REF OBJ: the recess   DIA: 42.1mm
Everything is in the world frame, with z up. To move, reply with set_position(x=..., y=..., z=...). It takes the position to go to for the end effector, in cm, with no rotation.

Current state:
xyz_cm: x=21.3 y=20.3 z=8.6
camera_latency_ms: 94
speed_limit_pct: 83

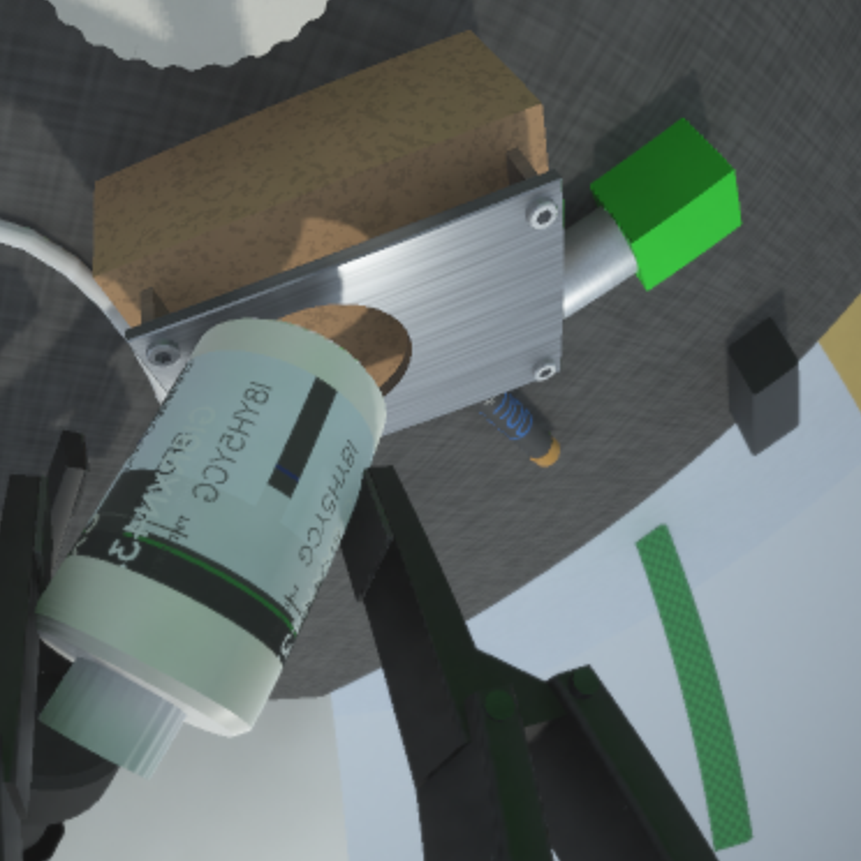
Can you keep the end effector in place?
set_position(x=21.3, y=20.3, z=8.6)
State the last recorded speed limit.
83%
